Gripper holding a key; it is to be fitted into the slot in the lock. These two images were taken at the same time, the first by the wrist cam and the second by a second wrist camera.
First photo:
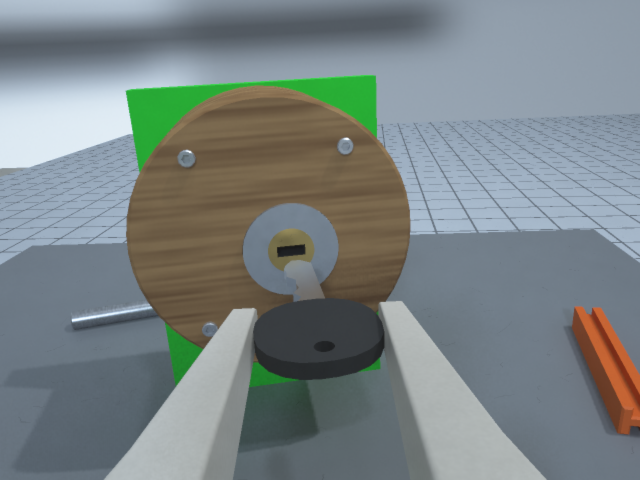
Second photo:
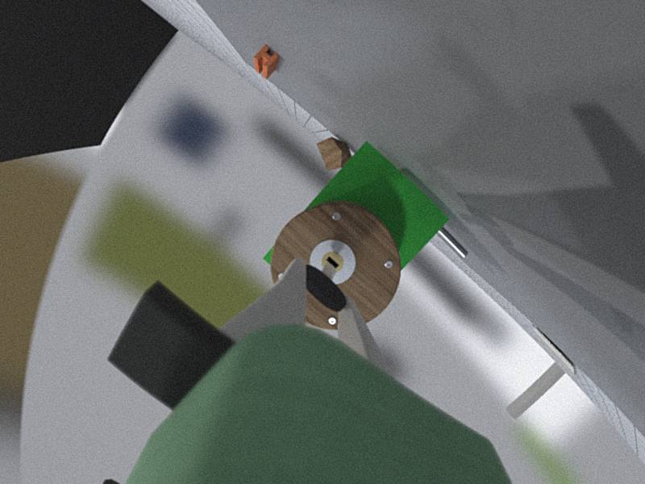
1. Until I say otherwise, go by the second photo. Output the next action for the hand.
It's lined up and straight, so push it straight in.
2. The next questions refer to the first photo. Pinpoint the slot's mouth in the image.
[291, 250]
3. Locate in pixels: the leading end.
[295, 264]
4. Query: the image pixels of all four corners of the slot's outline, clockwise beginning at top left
[276, 247], [305, 244], [305, 254], [277, 257]
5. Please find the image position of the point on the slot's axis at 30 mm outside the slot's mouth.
[304, 292]
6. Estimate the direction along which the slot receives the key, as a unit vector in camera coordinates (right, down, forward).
[-0.16, -0.33, 0.93]
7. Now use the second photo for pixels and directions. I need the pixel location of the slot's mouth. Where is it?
[332, 262]
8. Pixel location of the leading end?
[330, 267]
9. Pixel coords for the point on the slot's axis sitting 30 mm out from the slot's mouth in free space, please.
[327, 275]
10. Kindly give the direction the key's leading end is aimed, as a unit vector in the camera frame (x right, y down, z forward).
[0.11, -0.17, 0.98]
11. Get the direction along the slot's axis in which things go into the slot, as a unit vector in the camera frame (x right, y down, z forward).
[0.11, -0.17, 0.98]
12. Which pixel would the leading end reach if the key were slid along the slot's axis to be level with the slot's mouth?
[332, 262]
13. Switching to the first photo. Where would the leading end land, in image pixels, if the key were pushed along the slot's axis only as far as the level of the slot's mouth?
[291, 250]
